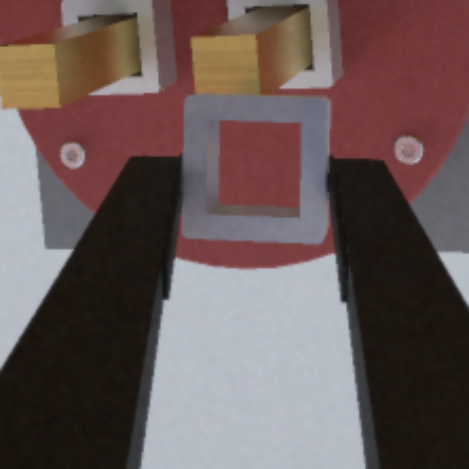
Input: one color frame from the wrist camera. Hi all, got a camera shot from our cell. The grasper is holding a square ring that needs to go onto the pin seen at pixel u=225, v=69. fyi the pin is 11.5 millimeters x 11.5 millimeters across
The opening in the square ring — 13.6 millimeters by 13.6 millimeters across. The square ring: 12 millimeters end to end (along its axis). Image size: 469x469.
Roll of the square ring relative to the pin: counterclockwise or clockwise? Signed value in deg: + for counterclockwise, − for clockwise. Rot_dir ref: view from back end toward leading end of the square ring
-4
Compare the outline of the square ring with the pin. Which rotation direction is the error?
Clockwise
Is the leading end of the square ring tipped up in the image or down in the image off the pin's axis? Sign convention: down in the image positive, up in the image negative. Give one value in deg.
+9
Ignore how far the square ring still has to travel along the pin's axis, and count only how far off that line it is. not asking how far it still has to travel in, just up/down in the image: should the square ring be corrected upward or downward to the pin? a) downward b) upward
b
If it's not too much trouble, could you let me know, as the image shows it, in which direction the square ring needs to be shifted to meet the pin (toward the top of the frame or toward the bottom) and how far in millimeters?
Toward the top of the frame, 11 mm
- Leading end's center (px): [262, 161]
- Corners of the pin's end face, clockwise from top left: [190, 37], [255, 34], [260, 102], [196, 103]
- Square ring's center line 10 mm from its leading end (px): [255, 167]
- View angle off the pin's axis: 19°
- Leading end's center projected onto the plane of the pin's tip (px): [286, 138]
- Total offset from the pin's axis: 16 mm
